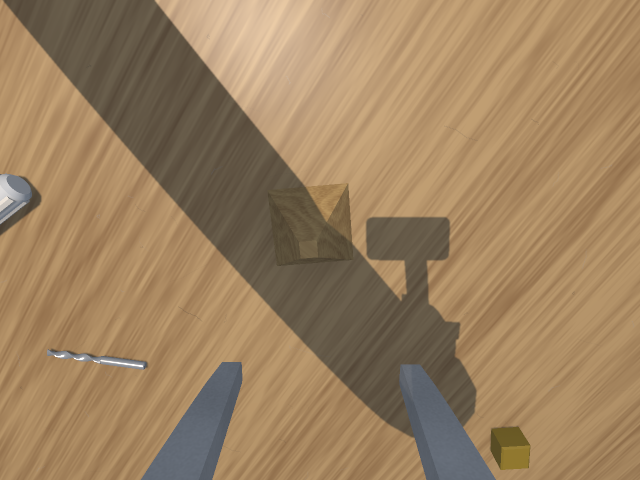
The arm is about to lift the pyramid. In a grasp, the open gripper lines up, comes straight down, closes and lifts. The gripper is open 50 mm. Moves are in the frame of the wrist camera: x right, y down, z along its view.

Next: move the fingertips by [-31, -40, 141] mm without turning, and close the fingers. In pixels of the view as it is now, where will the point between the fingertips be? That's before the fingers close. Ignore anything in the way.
[274, 243]

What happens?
A finger hits the pyramid on the way in.
